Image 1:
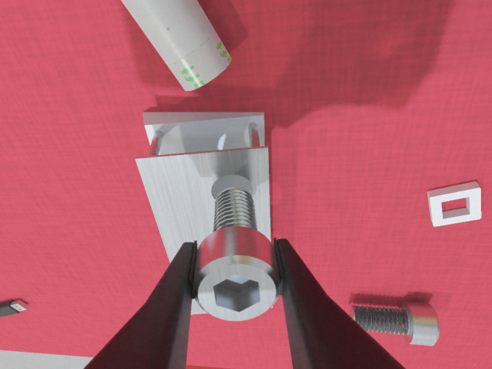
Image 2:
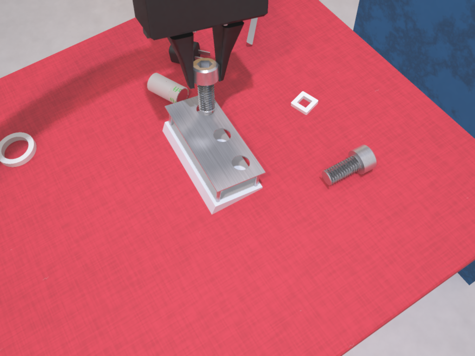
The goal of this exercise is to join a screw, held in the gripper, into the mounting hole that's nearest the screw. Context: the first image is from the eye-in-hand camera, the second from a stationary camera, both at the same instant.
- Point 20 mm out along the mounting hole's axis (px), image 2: (205,97)
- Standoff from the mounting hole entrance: 5 mm
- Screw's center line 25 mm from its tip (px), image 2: (206,90)
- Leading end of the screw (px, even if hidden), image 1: (234,202)
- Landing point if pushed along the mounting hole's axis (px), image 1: (234,196)
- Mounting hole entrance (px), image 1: (232,190)
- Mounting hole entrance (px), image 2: (204,109)
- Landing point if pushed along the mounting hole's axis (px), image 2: (206,111)

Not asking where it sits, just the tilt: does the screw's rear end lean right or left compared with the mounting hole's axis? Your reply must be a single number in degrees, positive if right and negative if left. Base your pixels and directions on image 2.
-5

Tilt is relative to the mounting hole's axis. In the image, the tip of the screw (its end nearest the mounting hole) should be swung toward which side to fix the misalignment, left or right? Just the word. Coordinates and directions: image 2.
left
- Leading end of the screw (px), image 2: (206,108)

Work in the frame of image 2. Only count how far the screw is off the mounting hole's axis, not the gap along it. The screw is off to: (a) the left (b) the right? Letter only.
b

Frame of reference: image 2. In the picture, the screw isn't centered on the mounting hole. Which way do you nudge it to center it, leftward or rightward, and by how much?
Leftward, 2 mm
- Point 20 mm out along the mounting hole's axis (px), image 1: (233,219)

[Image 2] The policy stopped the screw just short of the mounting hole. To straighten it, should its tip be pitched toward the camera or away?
Its tip should be pitched away from the camera.

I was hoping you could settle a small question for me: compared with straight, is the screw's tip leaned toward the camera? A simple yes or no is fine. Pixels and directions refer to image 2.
Yes
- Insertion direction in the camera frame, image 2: [-0.10, 0.57, 0.82]

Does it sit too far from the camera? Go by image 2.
No.

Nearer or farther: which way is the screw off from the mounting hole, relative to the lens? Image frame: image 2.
Nearer
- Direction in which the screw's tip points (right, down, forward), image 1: [-0.05, -0.47, 0.88]
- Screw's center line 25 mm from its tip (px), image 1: (235,232)
